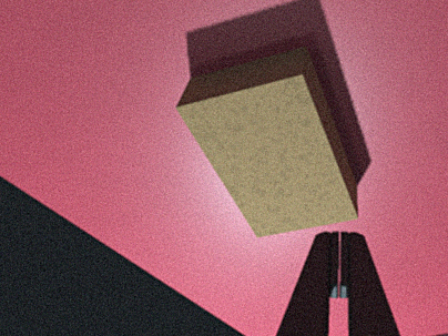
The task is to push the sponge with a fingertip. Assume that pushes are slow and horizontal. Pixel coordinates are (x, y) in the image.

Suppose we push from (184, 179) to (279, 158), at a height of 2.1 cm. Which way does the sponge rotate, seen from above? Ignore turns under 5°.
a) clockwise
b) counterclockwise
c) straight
c
